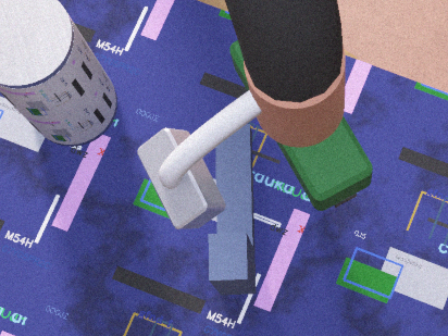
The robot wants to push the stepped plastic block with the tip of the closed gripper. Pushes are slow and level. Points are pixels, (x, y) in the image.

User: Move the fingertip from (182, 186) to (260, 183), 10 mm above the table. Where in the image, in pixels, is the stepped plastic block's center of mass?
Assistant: (234, 229)

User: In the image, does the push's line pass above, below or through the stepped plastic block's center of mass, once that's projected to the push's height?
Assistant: Above it

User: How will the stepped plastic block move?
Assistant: It slides, and turns clockwise by about 35° (seen from above).
